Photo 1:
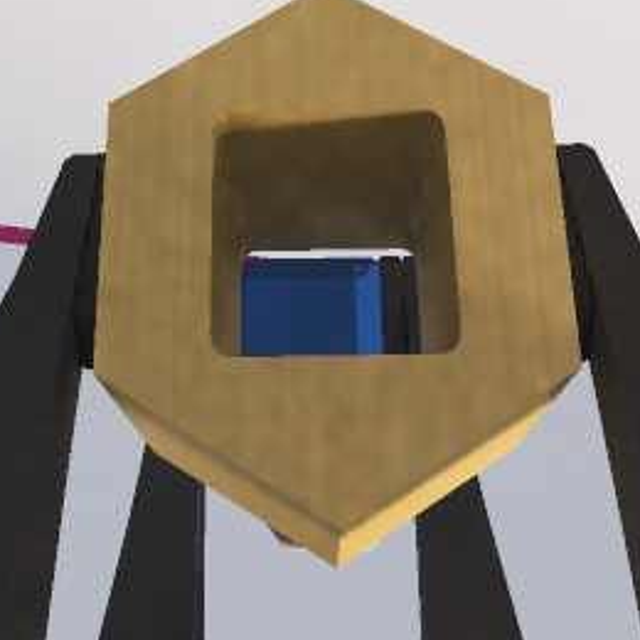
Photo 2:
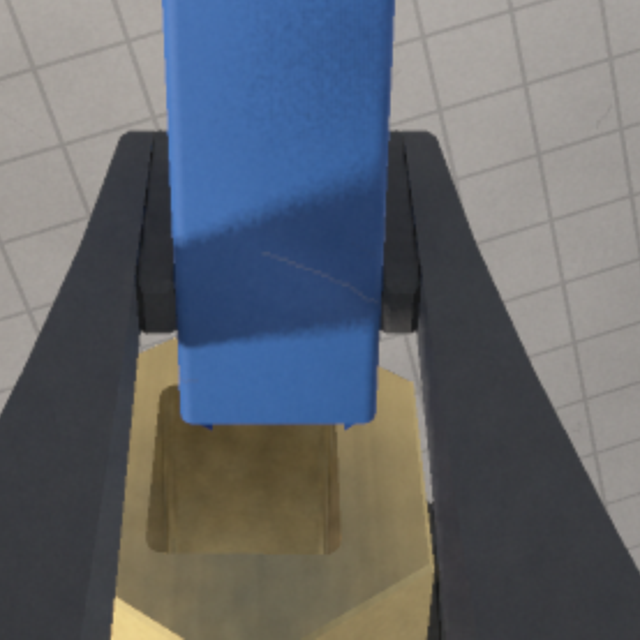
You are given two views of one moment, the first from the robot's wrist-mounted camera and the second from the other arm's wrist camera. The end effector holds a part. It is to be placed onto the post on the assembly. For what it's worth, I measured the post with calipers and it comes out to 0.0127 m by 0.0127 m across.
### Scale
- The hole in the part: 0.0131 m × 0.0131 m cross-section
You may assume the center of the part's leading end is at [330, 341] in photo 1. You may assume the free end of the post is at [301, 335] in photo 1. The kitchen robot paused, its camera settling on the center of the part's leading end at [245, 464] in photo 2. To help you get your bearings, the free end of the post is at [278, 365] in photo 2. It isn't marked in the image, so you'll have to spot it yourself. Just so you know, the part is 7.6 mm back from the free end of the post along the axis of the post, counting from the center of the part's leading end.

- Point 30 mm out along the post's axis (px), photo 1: [286, 243]
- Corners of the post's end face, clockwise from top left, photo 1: [235, 267], [365, 265], [371, 406], [234, 408]
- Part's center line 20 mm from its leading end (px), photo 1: [331, 274]
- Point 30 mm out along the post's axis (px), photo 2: [278, 638]
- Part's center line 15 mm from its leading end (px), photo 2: [244, 596]
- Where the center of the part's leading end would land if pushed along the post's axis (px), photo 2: [244, 387]
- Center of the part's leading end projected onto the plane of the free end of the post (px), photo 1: [332, 359]
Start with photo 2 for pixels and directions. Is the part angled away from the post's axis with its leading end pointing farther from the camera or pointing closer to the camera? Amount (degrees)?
1 degree closer
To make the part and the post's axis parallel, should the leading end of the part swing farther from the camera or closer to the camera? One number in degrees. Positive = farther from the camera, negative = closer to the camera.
+1
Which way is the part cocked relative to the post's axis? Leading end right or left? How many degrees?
1 degree right
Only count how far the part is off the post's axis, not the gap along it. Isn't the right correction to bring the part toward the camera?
No
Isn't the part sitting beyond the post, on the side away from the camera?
No
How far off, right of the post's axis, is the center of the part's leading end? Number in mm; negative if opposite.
-2.3
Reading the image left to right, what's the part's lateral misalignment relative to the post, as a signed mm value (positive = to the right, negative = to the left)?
-2.3 mm
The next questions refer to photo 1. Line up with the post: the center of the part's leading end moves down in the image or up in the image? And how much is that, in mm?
1.8 mm up
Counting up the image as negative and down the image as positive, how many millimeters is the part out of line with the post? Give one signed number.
+1.8 mm
